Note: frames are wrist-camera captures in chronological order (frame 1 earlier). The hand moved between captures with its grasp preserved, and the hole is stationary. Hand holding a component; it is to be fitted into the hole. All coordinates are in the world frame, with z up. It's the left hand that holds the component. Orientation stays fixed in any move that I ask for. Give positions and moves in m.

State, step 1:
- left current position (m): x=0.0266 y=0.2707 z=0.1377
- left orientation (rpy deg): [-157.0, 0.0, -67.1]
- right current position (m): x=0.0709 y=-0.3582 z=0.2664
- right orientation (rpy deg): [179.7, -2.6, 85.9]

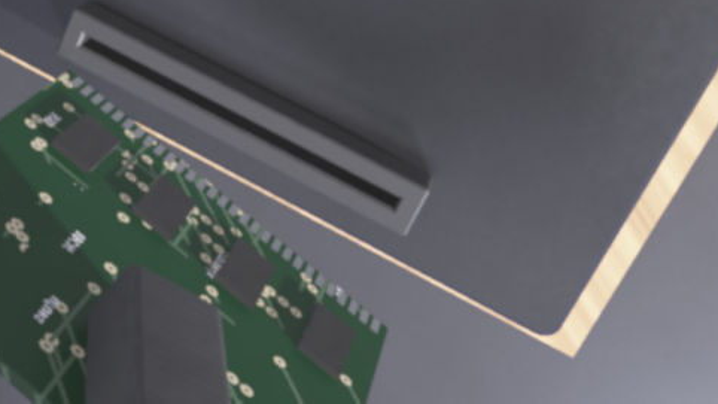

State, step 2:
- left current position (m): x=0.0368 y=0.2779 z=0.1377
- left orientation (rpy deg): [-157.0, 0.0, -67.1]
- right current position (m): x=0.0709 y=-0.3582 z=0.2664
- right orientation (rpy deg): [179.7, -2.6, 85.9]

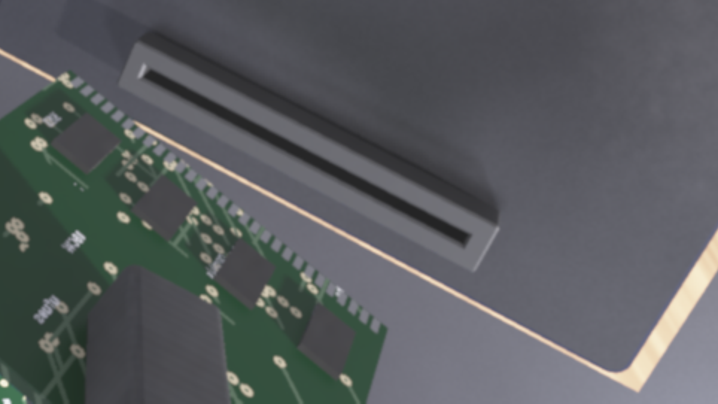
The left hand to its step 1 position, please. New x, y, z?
x=0.0266 y=0.2707 z=0.1377
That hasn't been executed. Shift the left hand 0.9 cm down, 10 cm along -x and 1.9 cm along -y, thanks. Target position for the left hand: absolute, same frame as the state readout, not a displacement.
x=-0.0632 y=0.2589 z=0.1287
